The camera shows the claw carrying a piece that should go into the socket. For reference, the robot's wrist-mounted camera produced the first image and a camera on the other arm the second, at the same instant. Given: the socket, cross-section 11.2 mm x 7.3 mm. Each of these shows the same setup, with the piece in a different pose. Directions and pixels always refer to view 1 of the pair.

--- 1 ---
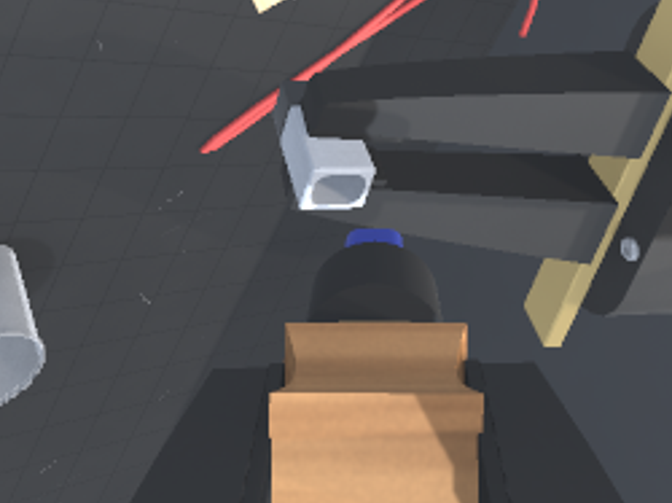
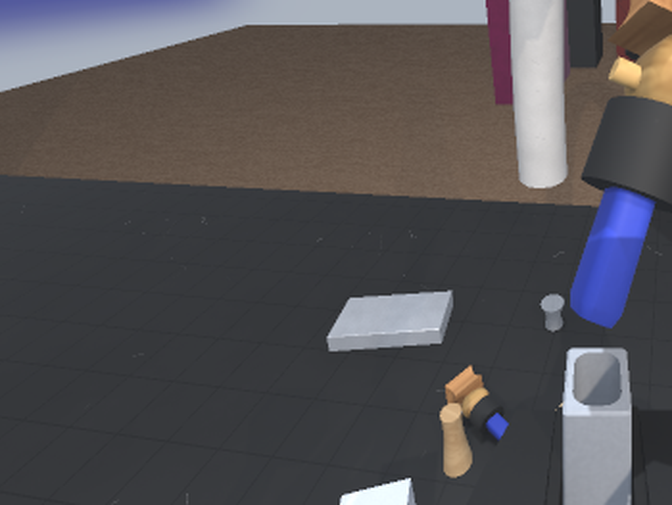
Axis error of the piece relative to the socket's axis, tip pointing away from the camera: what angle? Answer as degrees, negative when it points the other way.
31

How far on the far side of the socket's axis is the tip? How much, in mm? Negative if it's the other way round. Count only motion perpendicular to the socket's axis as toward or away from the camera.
2.8

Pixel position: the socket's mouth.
(338, 190)

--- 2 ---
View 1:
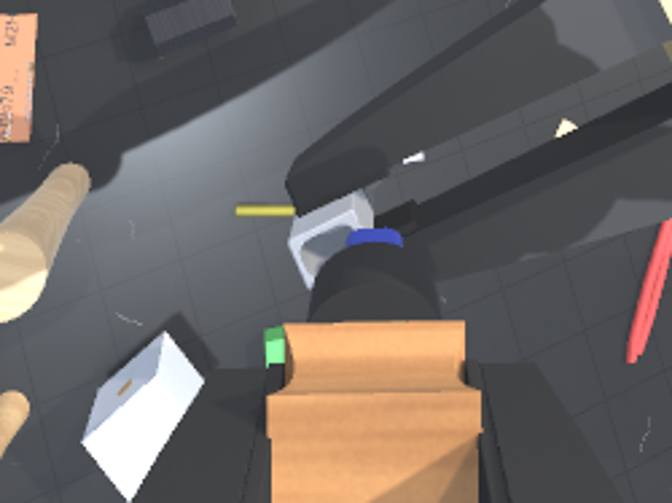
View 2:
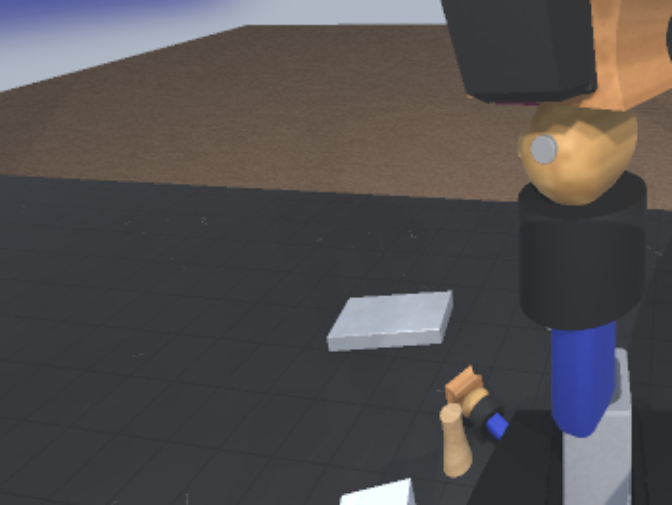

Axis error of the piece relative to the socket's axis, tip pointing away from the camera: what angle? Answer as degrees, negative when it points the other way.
0

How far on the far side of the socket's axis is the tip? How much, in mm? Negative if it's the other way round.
-2.4

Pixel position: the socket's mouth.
(330, 250)

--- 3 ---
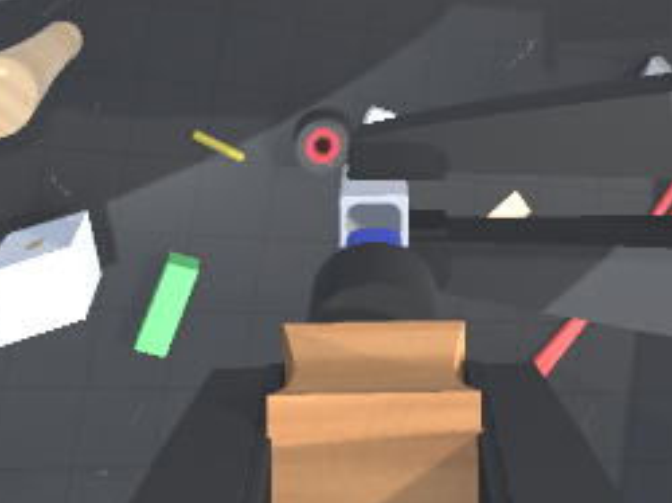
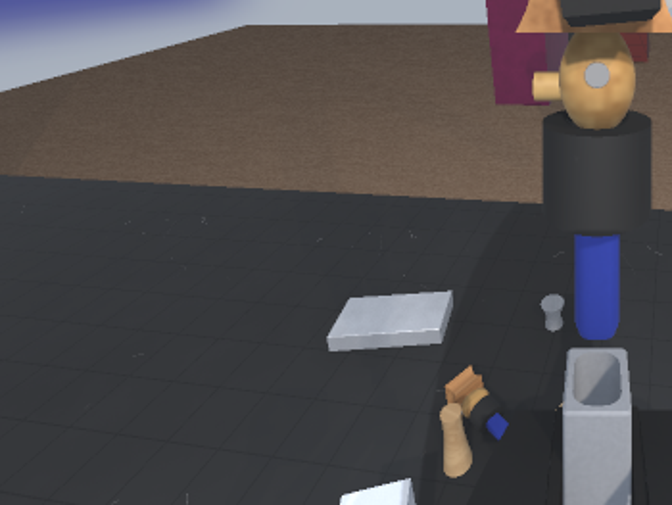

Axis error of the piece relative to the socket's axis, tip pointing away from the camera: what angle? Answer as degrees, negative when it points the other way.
0

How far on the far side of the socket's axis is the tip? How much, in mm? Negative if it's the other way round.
0.0

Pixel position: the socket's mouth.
(374, 222)

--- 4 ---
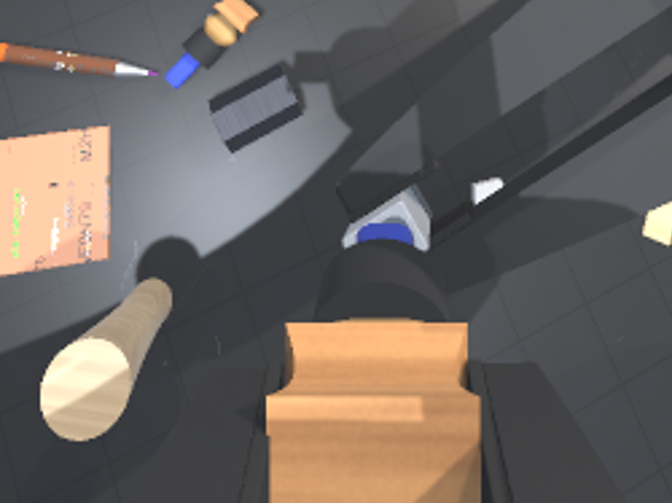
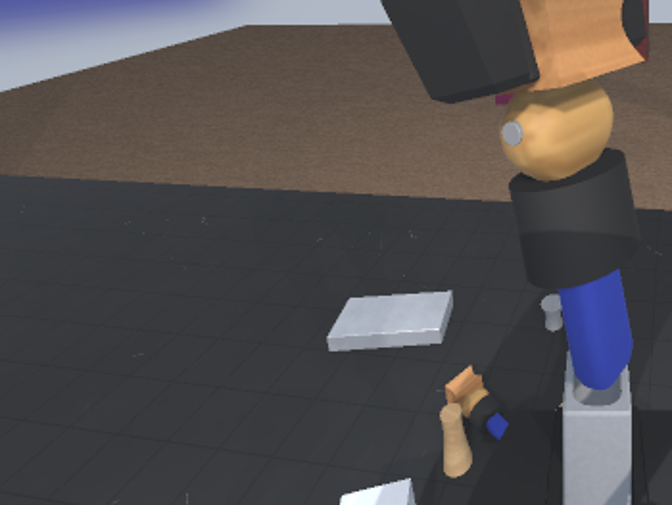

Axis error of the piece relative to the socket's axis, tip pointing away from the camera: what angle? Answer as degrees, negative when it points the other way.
-9

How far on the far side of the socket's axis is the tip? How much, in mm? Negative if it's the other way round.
-1.8

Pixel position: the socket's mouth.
(384, 245)

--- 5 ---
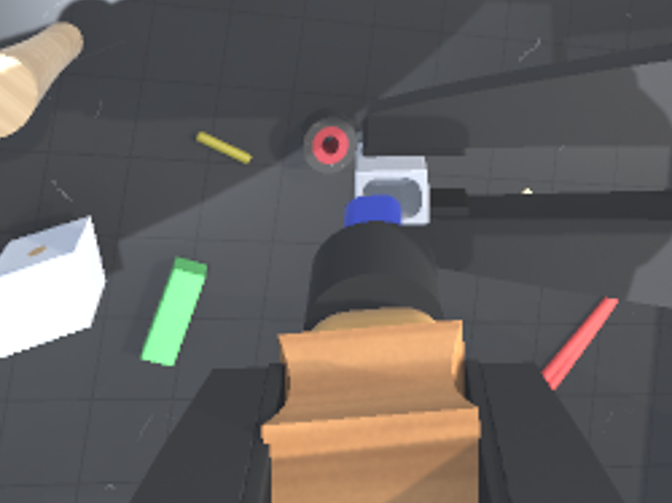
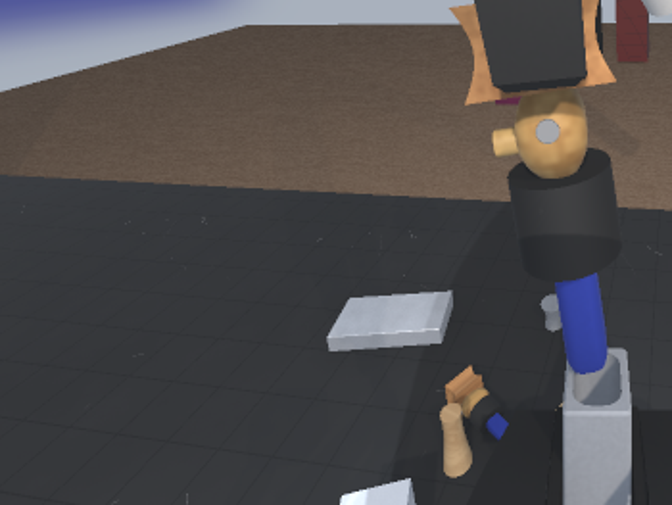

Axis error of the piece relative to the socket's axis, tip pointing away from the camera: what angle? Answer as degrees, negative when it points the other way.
-8

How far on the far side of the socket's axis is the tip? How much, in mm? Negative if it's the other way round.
1.3

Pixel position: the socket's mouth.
(392, 198)

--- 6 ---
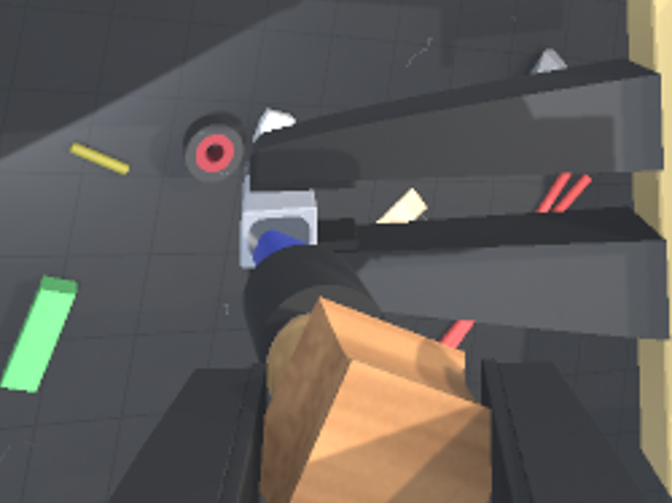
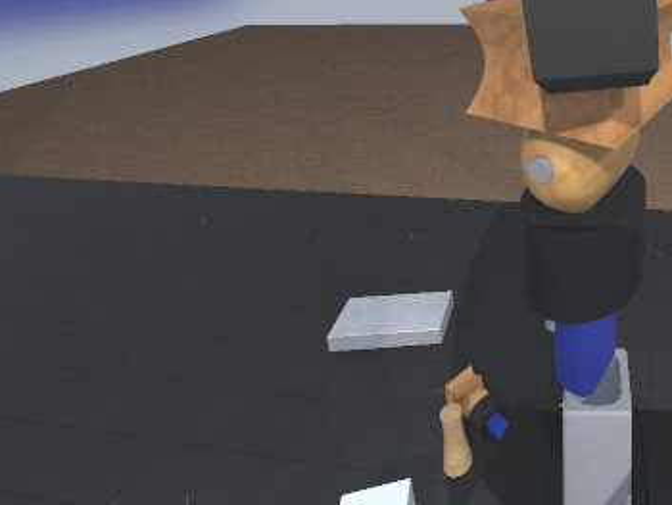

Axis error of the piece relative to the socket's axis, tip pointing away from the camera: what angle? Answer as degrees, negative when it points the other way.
-1

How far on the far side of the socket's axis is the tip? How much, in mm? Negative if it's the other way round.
1.5

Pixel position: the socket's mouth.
(279, 238)
